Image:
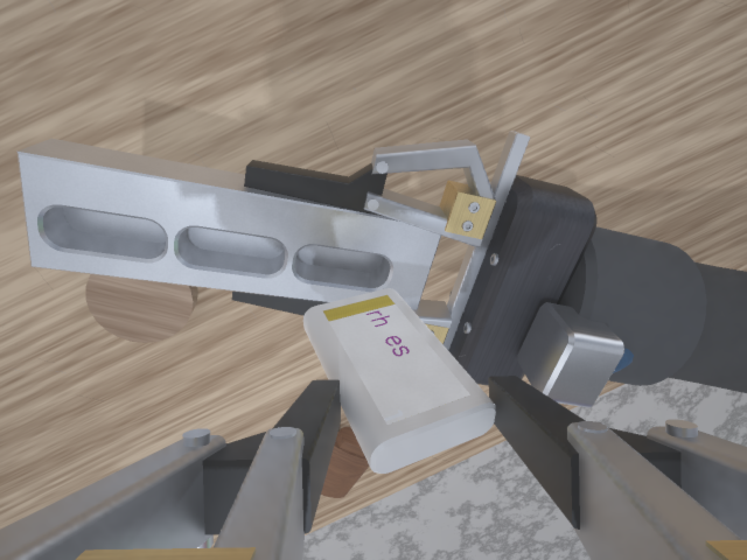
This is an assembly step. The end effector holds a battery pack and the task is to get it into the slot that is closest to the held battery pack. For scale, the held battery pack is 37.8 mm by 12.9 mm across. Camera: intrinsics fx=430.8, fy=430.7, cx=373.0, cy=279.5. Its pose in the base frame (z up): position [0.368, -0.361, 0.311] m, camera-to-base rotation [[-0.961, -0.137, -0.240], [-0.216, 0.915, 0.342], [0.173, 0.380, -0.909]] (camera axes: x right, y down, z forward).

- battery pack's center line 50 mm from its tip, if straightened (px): (373, 405)

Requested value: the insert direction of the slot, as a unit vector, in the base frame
[0.01, -0.09, -1.00]

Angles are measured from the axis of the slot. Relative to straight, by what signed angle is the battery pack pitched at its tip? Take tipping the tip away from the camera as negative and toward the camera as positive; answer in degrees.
+6°

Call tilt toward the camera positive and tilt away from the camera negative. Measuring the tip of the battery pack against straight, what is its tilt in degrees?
+6°

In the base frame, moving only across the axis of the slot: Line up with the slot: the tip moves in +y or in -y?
-y
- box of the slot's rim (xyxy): [295, 247, 390, 289]

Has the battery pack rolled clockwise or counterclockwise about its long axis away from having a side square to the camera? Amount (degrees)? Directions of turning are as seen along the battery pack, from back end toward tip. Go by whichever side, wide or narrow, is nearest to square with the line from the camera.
clockwise, 25°
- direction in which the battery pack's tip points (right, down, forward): [-0.40, -0.48, 0.78]
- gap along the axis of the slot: 28.2 mm

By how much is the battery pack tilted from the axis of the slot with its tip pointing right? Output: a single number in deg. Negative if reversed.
-13

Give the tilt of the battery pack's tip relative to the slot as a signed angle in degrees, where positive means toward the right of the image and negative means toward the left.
-13°
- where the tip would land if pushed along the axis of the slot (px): (343, 275)

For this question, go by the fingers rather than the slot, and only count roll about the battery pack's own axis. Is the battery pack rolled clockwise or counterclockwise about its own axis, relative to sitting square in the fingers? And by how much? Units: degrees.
clockwise, 1°

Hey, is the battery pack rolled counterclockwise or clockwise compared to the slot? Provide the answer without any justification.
counterclockwise

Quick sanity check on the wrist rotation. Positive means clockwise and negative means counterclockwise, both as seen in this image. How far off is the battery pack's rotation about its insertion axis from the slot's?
-15°
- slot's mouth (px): (343, 268)

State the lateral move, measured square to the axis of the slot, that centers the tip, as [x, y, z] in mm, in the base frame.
[0.5, -3.0, 0.3]

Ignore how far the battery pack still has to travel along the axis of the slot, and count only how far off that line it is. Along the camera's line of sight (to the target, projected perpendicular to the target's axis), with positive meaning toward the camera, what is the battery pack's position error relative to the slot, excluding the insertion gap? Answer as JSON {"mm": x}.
{"mm": -3.0}

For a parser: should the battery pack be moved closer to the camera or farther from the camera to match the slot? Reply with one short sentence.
It should be moved closer to the camera.
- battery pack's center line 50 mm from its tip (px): (414, 403)
